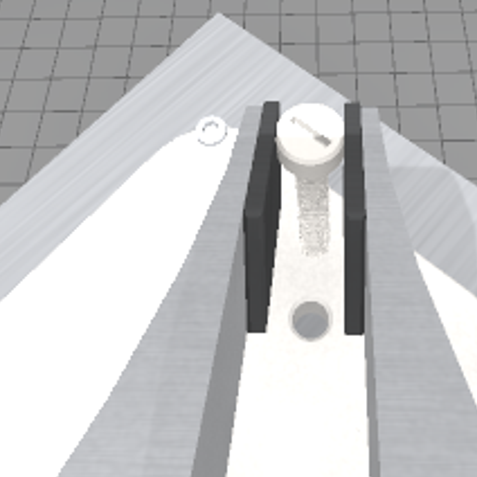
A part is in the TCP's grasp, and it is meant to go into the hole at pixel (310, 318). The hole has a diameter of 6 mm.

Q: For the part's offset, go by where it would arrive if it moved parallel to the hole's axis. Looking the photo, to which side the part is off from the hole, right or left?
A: Right
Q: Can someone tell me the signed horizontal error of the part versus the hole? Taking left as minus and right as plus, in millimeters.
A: +1.4 mm
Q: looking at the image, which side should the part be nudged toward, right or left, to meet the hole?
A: left
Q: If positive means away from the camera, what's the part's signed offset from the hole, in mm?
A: +10.3 mm
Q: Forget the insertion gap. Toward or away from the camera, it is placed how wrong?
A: Too far away from the camera
